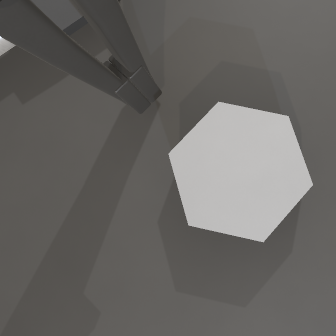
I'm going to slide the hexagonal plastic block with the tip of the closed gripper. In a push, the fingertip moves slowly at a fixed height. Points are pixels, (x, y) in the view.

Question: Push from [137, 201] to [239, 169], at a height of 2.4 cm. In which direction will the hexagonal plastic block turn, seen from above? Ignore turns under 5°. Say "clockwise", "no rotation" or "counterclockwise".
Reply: no rotation
